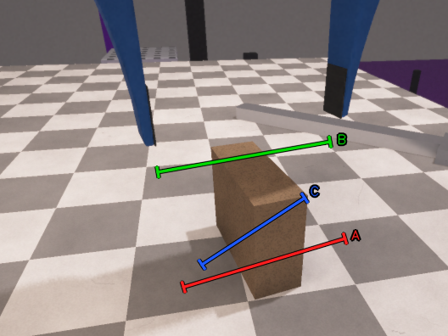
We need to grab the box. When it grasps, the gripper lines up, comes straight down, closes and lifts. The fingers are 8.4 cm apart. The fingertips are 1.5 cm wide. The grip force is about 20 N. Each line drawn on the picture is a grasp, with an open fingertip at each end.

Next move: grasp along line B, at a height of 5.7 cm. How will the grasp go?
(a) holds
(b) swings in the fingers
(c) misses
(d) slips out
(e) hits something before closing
c
